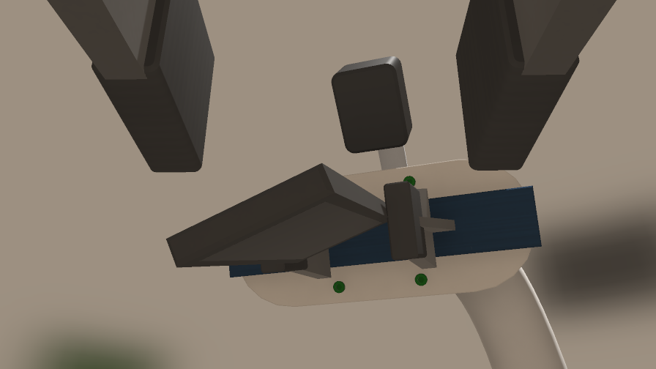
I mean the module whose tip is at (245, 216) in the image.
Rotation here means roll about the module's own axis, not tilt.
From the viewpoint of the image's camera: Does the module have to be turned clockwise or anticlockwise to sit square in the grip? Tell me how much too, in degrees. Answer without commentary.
Clockwise, 17.9 degrees
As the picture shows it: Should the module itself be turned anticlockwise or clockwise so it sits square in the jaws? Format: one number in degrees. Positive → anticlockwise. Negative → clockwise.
-17.9
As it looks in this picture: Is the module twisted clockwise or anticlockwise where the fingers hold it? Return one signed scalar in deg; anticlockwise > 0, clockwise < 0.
17.9
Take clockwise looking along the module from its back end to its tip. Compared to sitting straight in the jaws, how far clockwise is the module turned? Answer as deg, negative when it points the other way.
17.9
